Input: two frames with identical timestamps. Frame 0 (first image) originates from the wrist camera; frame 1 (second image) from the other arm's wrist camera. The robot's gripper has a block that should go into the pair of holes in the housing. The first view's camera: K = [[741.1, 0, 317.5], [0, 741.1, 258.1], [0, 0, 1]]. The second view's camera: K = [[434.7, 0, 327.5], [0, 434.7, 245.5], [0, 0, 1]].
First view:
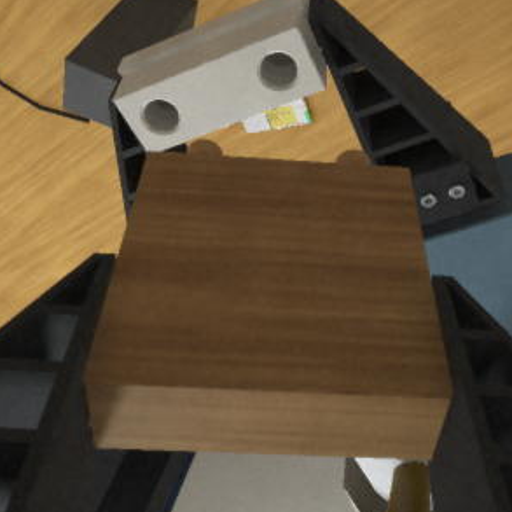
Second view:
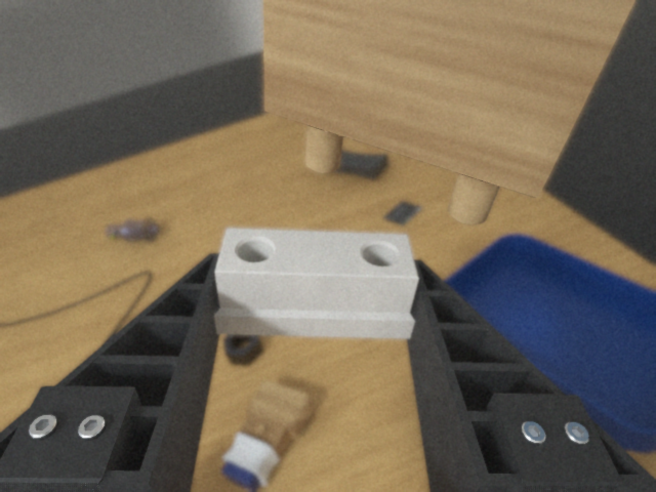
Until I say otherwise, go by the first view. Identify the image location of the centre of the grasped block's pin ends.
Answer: (279, 158)
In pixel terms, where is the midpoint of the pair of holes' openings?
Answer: (218, 94)
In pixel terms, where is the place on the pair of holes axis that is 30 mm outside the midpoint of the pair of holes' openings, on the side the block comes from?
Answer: (201, 160)
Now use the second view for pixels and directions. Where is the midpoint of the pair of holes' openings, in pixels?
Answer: (318, 251)
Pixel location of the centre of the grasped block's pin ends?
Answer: (390, 189)
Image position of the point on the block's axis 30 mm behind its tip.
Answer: (423, 39)
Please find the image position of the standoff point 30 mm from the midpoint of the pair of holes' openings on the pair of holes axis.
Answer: (323, 147)
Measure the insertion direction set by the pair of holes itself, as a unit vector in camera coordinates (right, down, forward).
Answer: [-0.06, 0.76, 0.64]
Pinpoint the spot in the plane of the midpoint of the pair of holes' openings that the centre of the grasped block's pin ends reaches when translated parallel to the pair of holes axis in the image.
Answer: (375, 274)
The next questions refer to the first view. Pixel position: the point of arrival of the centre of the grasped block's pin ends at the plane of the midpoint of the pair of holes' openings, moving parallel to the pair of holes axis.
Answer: (285, 103)
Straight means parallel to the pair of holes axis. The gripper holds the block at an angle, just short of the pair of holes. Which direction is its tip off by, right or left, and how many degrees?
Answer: Left, 2 degrees
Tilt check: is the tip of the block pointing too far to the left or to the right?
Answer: left
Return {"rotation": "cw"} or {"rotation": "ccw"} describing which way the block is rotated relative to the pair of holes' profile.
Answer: {"rotation": "cw"}
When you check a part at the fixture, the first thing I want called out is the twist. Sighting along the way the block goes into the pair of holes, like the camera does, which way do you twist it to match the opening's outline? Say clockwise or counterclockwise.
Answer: counterclockwise
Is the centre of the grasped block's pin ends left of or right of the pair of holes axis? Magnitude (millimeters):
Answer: Right, 16.6 mm
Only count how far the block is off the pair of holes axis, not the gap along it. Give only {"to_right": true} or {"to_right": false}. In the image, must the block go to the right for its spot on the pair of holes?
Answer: {"to_right": false}
